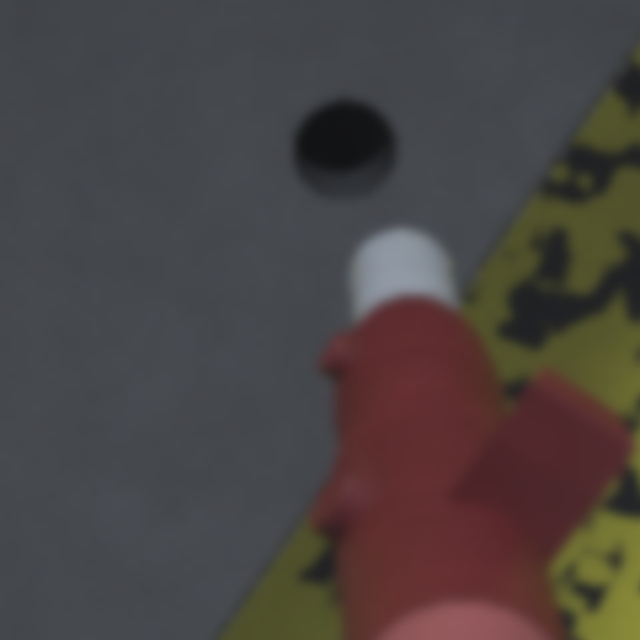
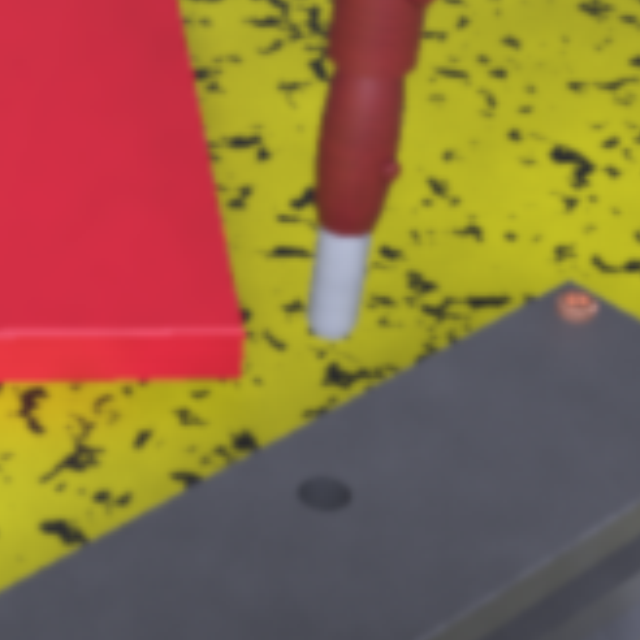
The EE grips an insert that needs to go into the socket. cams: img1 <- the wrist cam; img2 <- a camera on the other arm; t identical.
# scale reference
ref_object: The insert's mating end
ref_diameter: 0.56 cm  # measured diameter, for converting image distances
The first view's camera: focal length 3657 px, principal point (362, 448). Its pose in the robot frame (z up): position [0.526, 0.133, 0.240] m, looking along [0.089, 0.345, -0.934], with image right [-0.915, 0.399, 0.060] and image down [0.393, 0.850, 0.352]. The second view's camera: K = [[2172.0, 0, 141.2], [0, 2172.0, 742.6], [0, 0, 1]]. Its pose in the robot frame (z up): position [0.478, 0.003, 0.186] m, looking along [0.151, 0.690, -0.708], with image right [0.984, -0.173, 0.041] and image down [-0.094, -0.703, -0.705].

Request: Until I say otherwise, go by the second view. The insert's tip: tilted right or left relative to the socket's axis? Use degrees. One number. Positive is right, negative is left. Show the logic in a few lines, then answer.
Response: Tip at (330, 327)
30 mm back along its center line: (368, 74)
If it were straight, that would be at (361, 73)
The difference has a component of 7.8 px right
At about 10.11 px/mm, that's 7.8 / 10.11 = 0.8 mm
Its back end leans asin(0.8 / 30) = 2° that way, so its tip points left
=> -2
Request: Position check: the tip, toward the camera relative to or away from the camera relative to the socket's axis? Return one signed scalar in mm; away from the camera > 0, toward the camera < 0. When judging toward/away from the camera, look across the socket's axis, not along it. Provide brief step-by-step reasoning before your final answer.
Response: The second view: tip at (330, 327), socket at (324, 493)
The first view: tip at (399, 271), socket at (344, 150)
Let g be the gap along the axis, d the offset away from the second view's camera, and s the offset to the right in the second view
s ≈ -1.7 mm
In the second view it looks 17.9 mm out along the axis: 0.79 g + 0.62 d = 17.9
In the first view it looks 7.1 mm out along the axis: 0.28 g + 0.96 d - 0.08 s = 7.1
Solving: g = 22.0 mm, d = 0.8 mm
=> 0.8
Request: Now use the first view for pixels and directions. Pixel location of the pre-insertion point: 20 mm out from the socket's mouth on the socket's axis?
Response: (365, 250)
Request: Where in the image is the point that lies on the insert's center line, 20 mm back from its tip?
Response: (417, 396)
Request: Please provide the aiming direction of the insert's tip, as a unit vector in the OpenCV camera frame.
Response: [-0.03, -0.35, 0.94]
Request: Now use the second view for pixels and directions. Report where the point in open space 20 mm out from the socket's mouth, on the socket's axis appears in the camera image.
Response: (343, 349)
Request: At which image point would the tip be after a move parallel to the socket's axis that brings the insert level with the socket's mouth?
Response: (310, 488)
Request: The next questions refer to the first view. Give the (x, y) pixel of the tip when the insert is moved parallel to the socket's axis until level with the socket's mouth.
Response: (374, 158)
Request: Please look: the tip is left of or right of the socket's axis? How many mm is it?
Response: right, 1.6 mm
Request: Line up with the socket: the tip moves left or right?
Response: left
